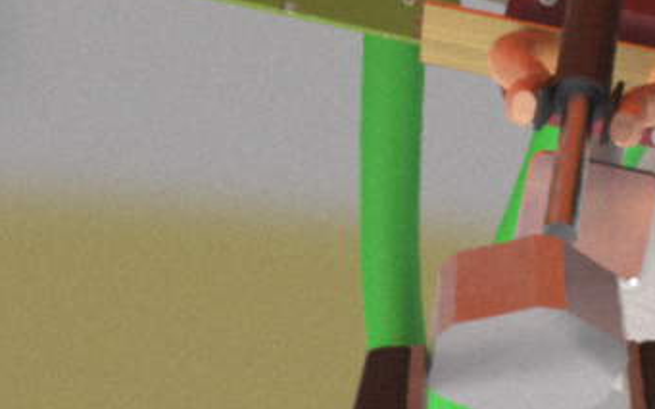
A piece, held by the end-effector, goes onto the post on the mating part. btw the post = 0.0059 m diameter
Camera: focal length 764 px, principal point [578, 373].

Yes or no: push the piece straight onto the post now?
No. Swing the piece's back end 8.8° left and 3.7° away from the camera, pivoting on its leading end. Move the piece 3.6 mm right and 1.1 mm toward the camera. Then guide it straight on.
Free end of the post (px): [559, 237]
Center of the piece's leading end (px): [525, 300]
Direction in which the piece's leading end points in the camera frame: [-0.06, -0.83, 0.55]
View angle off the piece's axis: 51.0°
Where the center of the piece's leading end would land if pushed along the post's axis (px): [536, 237]
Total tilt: 9.6°
